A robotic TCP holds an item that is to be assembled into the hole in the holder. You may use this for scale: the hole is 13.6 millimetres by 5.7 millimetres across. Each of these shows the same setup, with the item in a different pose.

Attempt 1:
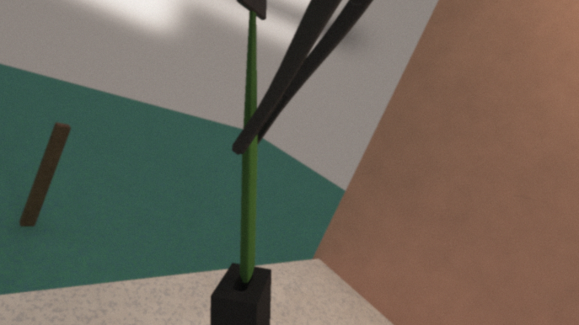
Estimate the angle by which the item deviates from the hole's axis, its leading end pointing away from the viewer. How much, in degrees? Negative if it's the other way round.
0

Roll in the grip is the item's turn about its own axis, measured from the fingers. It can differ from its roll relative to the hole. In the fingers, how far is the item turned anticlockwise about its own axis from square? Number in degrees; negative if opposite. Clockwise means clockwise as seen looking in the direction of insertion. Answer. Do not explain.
0

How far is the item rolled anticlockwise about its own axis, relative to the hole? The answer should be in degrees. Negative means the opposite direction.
-3

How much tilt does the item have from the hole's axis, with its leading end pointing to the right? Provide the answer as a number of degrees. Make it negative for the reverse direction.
0
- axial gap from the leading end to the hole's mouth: 0.6 mm

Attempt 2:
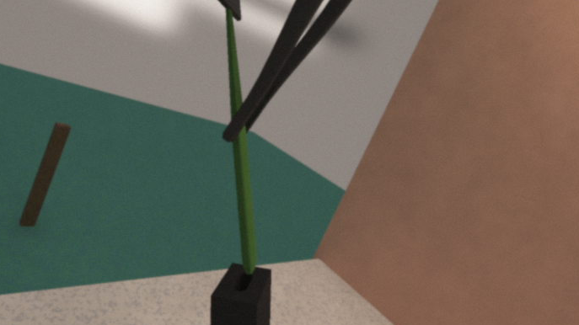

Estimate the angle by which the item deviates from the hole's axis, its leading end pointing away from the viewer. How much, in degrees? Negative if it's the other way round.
-8

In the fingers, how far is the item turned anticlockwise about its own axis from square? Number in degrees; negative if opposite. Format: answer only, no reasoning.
0

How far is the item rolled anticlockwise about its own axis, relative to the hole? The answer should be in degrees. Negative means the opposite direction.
1

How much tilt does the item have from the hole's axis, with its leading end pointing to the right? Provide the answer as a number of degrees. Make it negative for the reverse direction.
6
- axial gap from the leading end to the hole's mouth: 5.8 mm

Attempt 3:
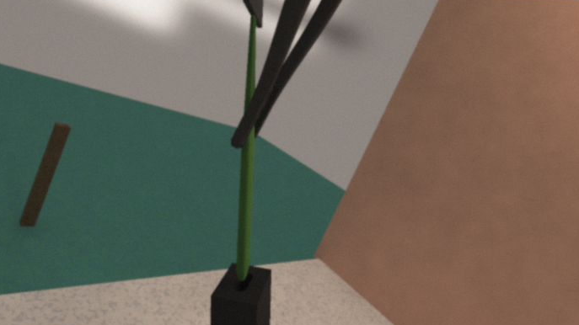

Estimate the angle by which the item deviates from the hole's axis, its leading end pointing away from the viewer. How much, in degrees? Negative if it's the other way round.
-8

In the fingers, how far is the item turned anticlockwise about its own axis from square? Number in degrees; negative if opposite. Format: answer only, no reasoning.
5

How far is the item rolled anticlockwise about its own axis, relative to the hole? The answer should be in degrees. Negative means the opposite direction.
3

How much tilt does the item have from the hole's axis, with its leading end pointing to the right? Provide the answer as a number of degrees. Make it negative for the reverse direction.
-1
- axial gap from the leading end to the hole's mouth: 2.6 mm

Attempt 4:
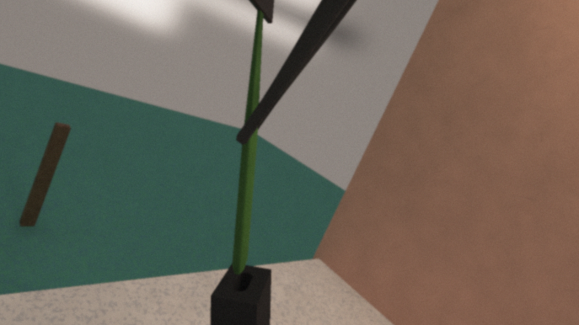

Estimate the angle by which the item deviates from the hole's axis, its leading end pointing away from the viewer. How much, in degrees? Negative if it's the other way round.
-6

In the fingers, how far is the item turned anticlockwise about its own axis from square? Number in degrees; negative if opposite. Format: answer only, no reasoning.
-10

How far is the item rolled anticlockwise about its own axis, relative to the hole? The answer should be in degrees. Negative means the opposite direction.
-3

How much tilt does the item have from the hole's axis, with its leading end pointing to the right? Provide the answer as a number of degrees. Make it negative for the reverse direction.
-4
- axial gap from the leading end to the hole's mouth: 4.0 mm

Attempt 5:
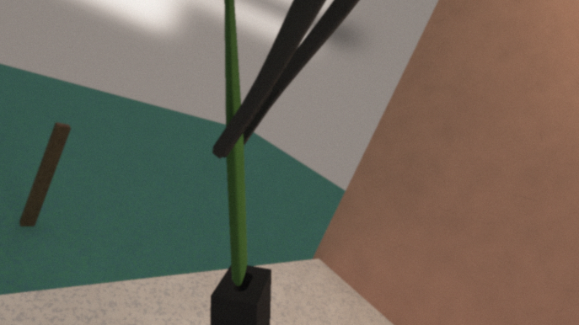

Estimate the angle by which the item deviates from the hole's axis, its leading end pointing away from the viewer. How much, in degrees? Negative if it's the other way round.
12

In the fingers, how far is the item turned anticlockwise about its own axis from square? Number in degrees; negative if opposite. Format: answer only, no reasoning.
0

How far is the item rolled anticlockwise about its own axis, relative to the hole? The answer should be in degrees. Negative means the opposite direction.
0

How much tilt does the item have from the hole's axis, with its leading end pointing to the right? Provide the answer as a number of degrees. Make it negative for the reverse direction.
3
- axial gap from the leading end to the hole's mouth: 4.3 mm
